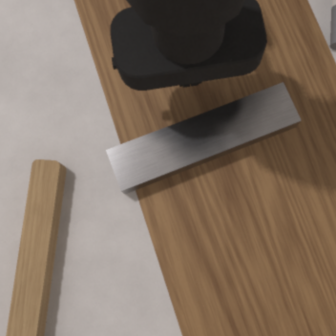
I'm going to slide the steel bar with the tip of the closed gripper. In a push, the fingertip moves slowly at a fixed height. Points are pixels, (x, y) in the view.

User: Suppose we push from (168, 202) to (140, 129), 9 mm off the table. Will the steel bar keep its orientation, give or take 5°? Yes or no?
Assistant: No

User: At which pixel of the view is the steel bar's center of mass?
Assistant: (204, 138)

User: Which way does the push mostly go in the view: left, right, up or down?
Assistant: up
